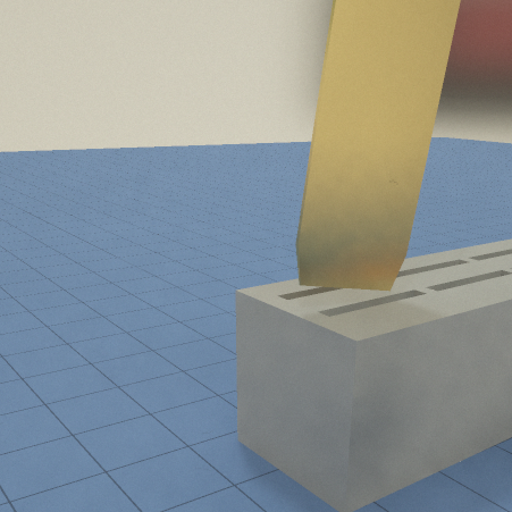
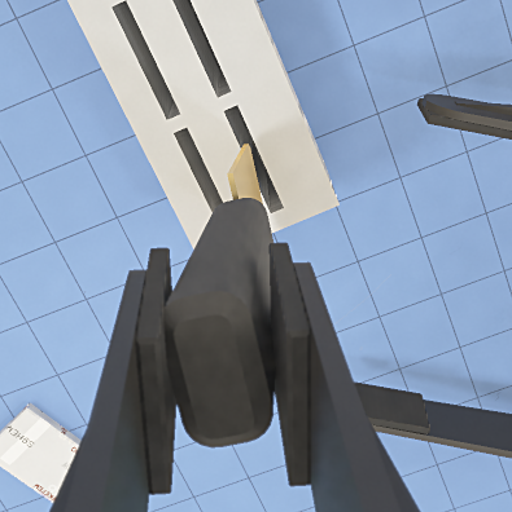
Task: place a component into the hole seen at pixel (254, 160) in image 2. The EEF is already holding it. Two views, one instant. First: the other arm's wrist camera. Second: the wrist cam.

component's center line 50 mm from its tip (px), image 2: (249, 232)
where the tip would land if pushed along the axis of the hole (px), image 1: (345, 305)
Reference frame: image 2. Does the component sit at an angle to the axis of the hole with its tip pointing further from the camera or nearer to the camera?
further
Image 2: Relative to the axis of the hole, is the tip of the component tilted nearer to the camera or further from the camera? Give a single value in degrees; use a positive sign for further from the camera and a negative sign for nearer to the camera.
9
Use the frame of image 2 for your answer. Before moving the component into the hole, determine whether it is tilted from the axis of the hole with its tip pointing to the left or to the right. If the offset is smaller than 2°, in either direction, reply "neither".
right
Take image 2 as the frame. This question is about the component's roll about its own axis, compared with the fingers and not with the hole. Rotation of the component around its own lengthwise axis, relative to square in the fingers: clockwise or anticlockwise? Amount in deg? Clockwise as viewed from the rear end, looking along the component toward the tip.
anticlockwise, 11°
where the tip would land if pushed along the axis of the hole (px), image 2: (258, 187)
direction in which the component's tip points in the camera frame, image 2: [0.03, -0.25, 0.97]
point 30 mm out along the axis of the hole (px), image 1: (387, 155)
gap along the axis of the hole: 4 mm
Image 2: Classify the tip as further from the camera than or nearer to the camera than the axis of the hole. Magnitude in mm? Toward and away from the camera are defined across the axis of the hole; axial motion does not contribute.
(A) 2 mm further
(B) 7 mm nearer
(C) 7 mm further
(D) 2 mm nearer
C
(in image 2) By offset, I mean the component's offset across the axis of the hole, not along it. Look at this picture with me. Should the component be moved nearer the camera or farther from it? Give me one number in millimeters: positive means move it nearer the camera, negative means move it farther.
+7 mm
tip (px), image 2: (259, 192)
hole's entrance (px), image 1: (374, 302)
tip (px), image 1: (346, 288)
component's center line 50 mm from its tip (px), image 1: (395, 20)
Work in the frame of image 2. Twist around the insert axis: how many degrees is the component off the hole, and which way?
11°, clockwise
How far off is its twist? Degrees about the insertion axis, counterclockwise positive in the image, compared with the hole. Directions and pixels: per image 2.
-11
